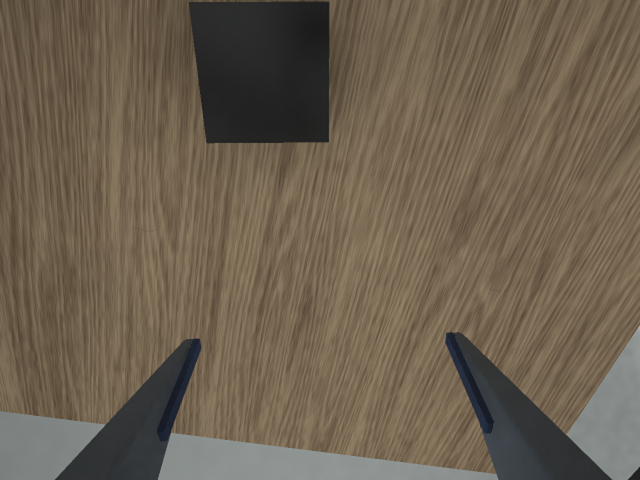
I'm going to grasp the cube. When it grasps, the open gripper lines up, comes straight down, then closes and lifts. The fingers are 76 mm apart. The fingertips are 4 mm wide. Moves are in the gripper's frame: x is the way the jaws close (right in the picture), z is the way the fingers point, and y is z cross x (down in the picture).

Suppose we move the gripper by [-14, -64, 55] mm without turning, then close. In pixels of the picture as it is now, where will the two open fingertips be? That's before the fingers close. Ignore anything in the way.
[172, 105] and [382, 100]

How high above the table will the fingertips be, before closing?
16 mm

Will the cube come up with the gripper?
Yes.
